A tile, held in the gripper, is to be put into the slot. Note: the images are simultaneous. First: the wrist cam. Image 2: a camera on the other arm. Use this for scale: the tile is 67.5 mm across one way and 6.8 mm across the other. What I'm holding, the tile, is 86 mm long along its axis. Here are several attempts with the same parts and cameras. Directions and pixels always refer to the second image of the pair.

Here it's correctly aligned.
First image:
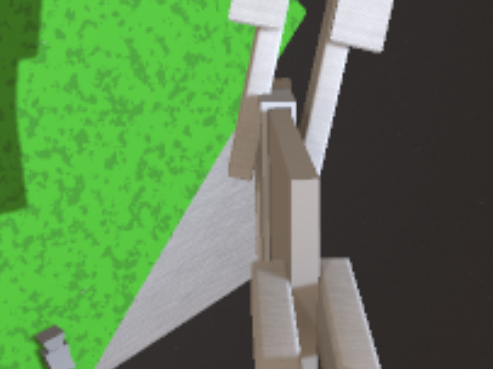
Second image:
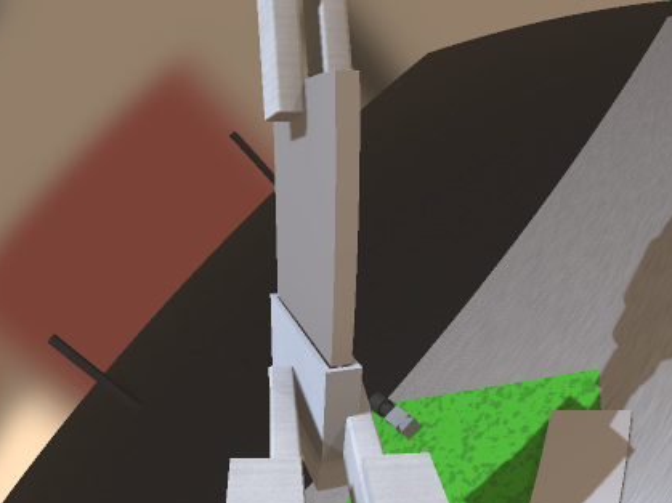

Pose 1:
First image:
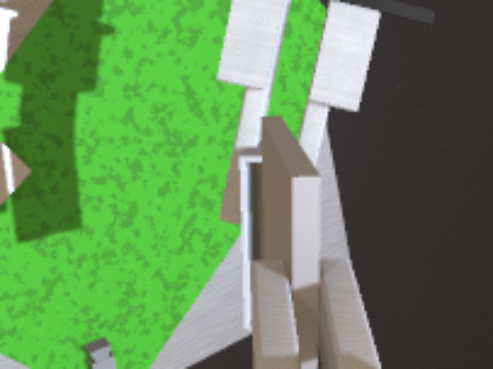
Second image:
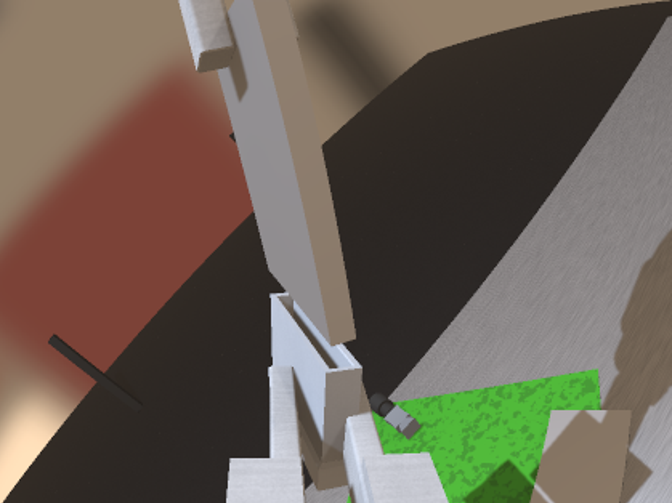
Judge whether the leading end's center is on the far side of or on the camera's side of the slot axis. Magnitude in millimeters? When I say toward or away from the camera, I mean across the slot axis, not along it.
camera's side, 23.0 mm

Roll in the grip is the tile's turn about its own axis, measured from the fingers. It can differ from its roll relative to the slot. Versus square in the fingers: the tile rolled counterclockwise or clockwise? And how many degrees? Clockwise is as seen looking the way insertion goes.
0°

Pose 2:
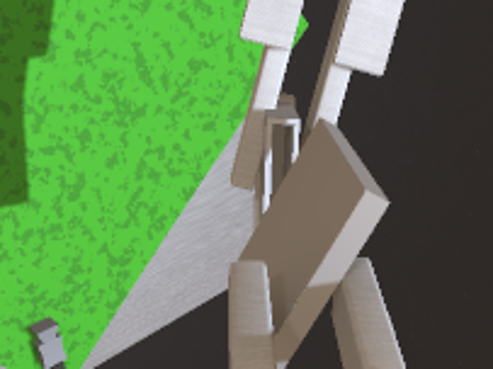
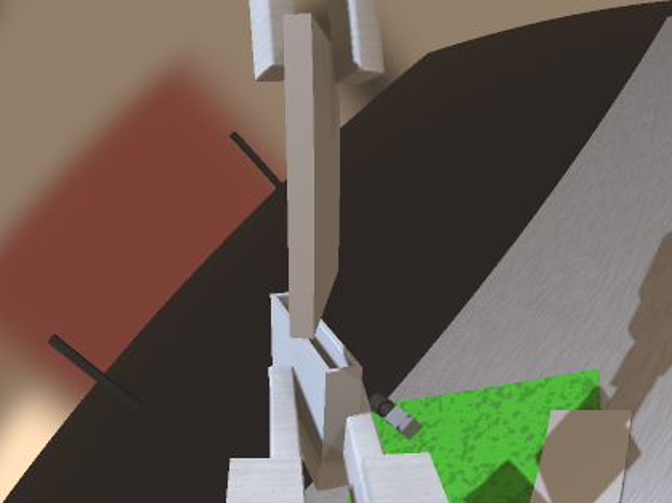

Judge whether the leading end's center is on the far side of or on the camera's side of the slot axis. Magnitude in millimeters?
camera's side, 7.8 mm

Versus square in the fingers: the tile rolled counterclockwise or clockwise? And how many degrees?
clockwise, 30°
